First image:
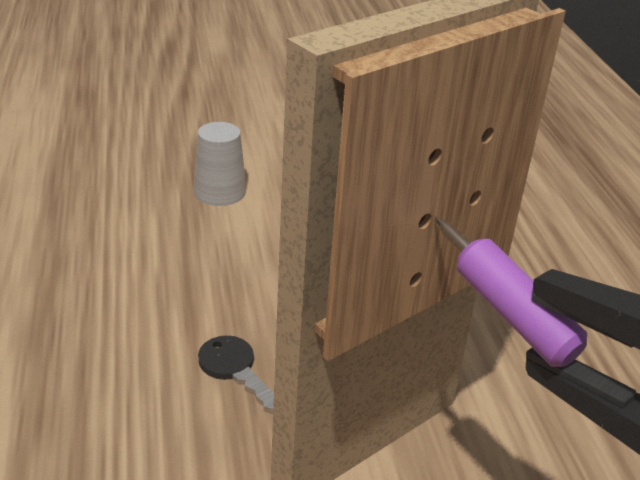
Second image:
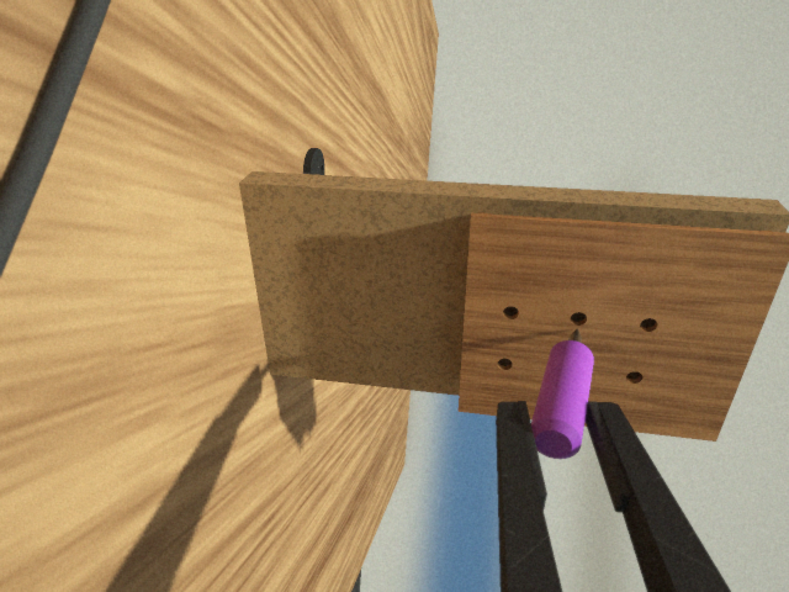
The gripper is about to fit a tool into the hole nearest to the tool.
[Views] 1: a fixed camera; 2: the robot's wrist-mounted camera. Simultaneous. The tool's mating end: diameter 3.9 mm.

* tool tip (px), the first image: (434, 216)
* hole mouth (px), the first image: (425, 221)
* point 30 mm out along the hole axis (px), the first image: (504, 274)
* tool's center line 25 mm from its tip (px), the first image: (493, 274)
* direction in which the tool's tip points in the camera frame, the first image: [-0.57, -0.65, 0.50]
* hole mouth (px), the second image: (578, 319)
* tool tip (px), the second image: (577, 329)
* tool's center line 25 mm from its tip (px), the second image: (568, 373)
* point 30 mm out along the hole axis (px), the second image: (588, 379)
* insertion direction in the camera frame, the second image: [0.18, -0.53, 0.83]
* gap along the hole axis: 0.2 mm
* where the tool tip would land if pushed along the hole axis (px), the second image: (577, 328)
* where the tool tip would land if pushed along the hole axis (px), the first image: (434, 216)

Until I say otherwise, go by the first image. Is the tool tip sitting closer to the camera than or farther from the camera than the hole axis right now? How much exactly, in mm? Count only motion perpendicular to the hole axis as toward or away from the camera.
2.8 mm farther

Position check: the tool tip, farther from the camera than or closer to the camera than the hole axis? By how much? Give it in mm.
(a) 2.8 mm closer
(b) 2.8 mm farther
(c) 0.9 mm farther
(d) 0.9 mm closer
b

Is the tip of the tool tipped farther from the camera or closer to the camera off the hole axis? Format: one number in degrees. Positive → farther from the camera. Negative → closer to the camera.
-5

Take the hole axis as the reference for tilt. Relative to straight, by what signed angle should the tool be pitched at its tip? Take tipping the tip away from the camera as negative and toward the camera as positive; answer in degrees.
-5°

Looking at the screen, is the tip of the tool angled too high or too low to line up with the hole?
Too high

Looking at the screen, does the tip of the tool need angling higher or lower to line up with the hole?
Lower

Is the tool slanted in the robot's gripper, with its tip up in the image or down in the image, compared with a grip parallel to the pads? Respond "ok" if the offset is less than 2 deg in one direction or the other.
up

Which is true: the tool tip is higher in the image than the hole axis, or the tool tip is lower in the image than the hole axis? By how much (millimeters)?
2.7 mm higher
